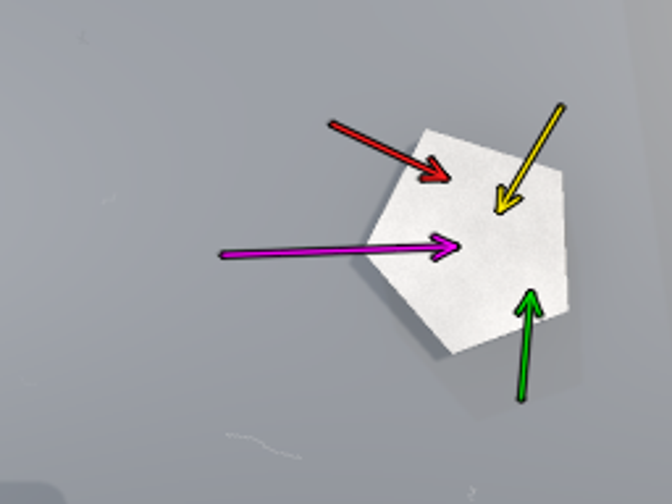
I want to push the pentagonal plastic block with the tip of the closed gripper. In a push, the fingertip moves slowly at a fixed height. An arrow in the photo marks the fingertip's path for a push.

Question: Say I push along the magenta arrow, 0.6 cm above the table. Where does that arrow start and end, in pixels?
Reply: From (222, 255) to (455, 246)

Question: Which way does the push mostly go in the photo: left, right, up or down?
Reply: right

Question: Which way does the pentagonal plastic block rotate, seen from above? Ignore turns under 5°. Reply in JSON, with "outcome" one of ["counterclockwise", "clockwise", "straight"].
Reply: {"outcome": "straight"}
